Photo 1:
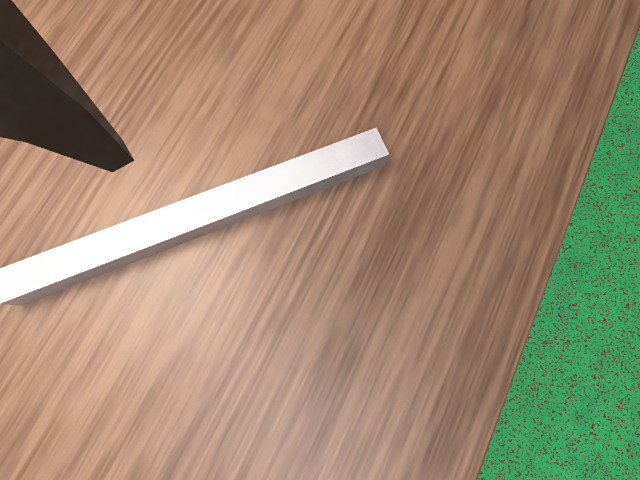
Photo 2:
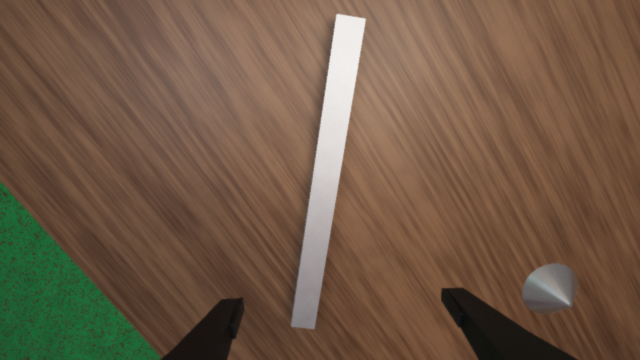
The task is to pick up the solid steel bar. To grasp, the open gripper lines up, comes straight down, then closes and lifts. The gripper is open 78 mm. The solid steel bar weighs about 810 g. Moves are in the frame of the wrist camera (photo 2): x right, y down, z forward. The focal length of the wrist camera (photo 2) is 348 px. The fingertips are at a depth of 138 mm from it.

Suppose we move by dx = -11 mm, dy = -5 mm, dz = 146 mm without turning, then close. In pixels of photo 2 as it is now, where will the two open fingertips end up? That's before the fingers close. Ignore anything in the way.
(269, 233) and (365, 229)

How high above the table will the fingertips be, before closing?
27 mm

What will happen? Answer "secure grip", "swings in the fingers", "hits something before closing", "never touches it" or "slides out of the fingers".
never touches it

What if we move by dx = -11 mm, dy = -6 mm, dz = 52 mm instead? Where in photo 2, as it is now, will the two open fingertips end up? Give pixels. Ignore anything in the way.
(244, 258) and (387, 252)

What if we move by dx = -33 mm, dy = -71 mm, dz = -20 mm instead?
(132, 112) and (364, 103)
